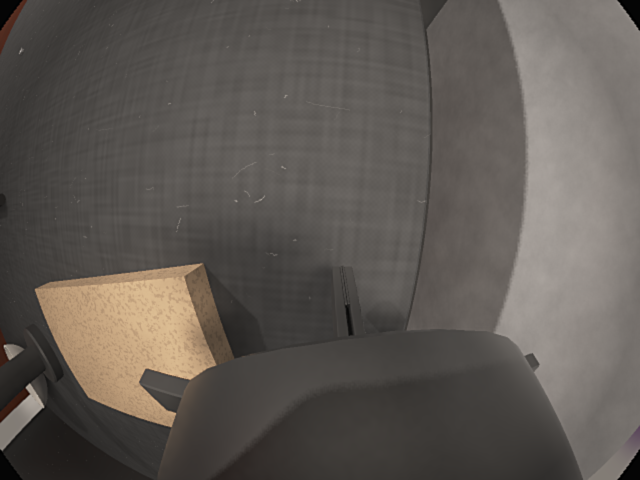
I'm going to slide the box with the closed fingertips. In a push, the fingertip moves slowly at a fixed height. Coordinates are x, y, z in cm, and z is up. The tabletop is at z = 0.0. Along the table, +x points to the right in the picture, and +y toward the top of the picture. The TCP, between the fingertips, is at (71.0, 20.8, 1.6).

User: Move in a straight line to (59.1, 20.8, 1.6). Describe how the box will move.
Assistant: It slides, and turns counterclockwise by about 15° (seen from above).

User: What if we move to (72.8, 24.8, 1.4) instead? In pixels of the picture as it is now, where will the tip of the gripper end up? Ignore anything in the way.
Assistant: (383, 188)

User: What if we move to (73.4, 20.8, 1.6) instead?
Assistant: (393, 278)
